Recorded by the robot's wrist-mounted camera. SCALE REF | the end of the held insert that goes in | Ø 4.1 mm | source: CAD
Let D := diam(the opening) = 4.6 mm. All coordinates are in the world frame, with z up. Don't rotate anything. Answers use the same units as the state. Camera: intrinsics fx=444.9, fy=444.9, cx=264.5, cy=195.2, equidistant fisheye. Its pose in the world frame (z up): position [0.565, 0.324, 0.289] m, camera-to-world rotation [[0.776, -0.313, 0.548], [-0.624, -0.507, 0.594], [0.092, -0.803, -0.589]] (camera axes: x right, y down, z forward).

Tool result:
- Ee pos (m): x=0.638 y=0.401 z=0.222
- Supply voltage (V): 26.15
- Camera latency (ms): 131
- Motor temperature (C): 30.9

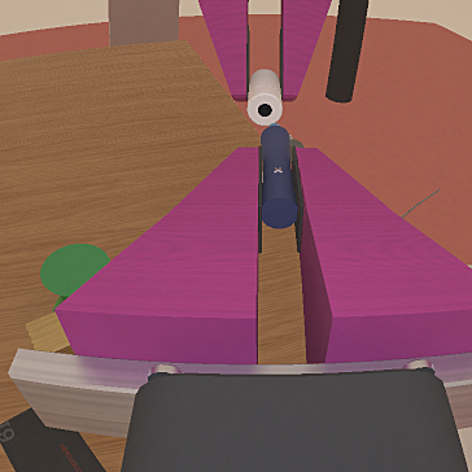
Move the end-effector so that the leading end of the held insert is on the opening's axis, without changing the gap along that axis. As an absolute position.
x=0.635 y=0.403 z=0.224
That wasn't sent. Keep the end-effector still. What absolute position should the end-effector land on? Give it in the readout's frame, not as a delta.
x=0.638 y=0.401 z=0.222
